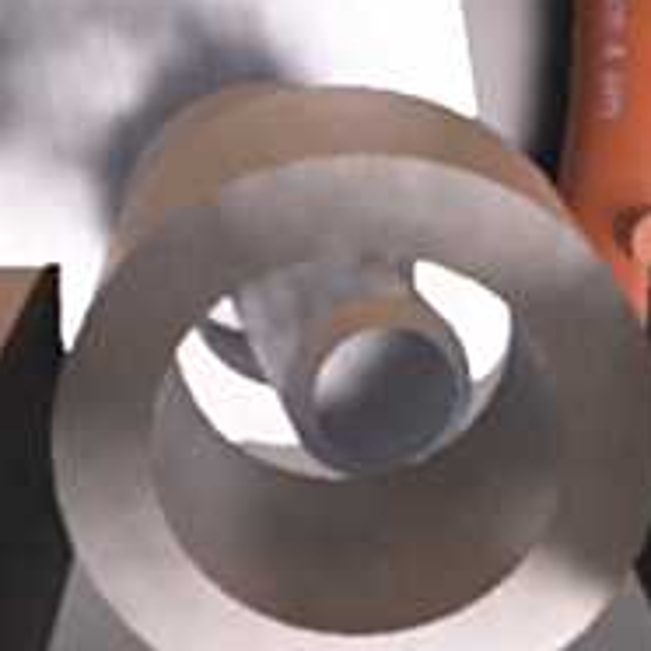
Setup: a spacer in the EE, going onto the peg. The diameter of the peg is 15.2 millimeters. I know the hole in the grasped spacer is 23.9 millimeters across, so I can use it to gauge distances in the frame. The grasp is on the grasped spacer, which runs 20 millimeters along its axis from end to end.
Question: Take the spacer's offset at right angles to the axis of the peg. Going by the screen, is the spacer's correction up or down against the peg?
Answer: The correction is down on the screen.
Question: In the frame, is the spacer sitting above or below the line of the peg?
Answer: Above
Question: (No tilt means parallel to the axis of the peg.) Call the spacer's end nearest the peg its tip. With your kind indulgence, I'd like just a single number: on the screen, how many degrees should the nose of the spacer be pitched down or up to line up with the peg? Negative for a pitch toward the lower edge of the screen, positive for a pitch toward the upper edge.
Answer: -4°
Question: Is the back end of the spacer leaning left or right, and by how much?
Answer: Left, 10°
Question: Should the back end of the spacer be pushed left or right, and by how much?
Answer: Right, 10°
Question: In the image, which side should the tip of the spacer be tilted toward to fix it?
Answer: Left
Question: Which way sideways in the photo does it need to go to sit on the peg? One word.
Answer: right
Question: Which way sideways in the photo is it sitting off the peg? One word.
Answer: left
